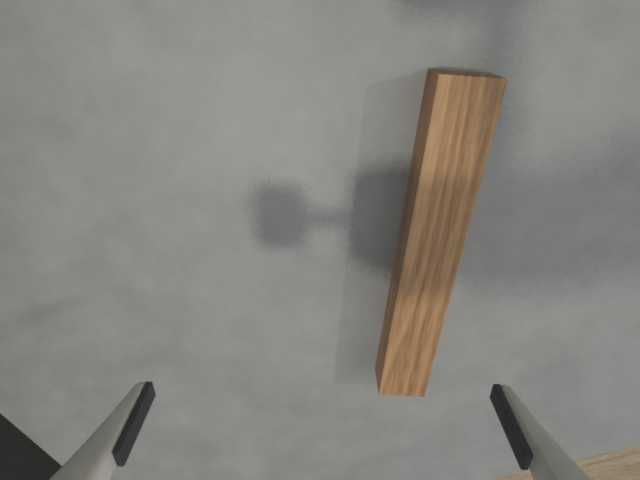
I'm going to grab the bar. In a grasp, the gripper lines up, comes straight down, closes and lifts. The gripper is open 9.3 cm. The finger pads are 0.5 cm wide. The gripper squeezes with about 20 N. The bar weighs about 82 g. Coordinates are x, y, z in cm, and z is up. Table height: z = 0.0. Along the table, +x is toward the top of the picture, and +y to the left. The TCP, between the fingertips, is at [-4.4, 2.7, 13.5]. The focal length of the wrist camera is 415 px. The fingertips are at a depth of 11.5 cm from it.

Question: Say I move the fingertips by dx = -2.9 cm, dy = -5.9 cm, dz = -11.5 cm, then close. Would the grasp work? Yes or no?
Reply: Yes

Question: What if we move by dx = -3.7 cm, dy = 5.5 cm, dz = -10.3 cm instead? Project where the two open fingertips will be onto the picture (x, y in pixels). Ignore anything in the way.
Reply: [133, 284] and [306, 285]
